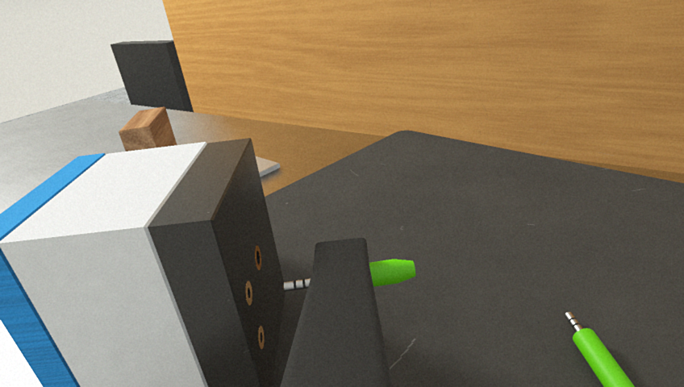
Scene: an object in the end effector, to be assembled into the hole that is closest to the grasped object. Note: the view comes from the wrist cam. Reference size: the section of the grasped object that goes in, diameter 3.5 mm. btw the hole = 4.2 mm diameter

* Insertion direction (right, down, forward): [-0.99, 0.11, 0.05]
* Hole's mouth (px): [248, 292]
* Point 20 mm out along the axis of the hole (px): [300, 287]

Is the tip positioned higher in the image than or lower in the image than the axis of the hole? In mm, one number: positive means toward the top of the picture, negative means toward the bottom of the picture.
0.9

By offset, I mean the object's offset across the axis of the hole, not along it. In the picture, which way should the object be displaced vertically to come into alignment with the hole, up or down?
Down

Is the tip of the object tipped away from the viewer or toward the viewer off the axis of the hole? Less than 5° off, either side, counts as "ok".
ok
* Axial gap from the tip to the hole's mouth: 13.7 mm
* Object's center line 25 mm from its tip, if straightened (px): [347, 280]

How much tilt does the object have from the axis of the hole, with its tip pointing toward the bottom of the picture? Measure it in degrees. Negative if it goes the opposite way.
2.0
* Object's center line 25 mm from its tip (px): [347, 277]
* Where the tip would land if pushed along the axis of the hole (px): [248, 290]
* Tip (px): [283, 287]
